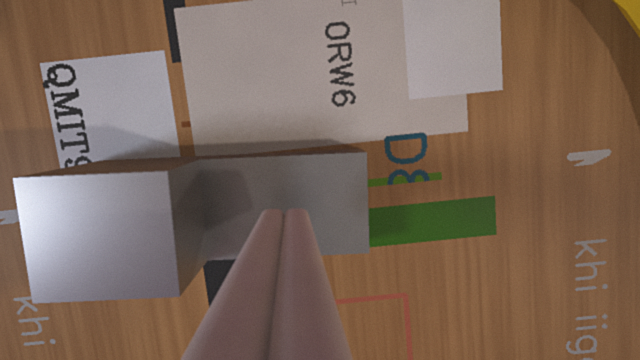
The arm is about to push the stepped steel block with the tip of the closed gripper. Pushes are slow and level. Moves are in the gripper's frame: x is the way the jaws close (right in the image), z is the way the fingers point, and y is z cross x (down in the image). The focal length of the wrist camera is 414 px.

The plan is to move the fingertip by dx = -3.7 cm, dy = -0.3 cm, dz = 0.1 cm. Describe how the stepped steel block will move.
It slides along with almost no turn.
